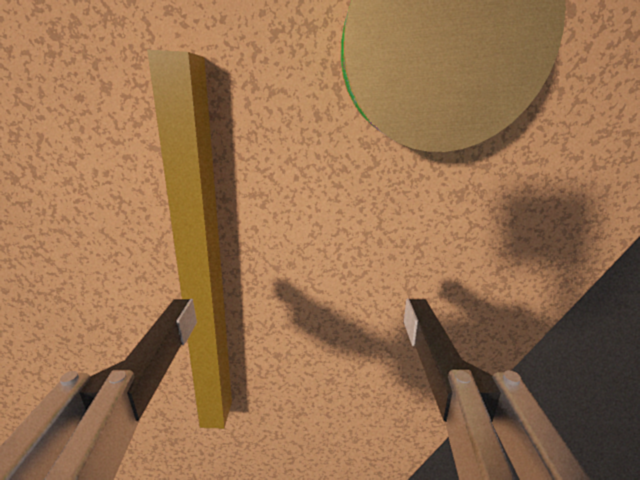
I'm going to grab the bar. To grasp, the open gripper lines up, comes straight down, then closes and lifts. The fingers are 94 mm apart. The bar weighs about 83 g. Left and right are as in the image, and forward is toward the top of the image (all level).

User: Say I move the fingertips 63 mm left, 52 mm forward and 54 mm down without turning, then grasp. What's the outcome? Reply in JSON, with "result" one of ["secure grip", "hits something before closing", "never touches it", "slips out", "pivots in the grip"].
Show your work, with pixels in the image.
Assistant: Open fingertips: (97, 168) and (274, 168)
Their height above the table: 8 mm
Way in: clear.
The fingers overlap it by 14 mm from their tips.
Width at the pads: 17 mm
Once gripped, the pads press on it head-on.
Weight: about 83 g
Center of mass: (201, 275), 64 mm horizontally from the middle of where it's gripped
The pads can hold that.
Answer: {"result": "secure grip"}
